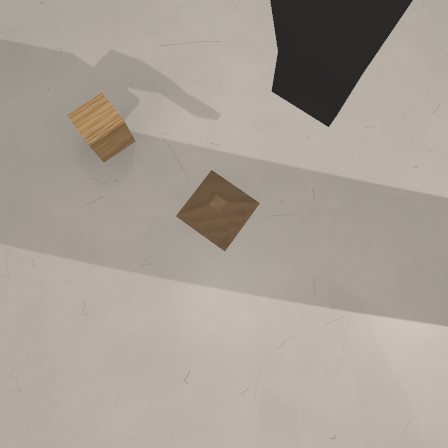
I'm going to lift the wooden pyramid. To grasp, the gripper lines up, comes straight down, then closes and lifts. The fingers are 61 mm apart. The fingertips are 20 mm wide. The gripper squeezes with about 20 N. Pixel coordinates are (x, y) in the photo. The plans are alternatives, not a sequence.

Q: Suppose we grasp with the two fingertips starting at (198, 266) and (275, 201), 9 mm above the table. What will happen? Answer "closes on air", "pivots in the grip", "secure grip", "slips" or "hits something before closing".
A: slips

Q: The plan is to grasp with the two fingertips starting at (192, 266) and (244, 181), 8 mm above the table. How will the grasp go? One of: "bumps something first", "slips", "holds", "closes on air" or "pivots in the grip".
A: slips
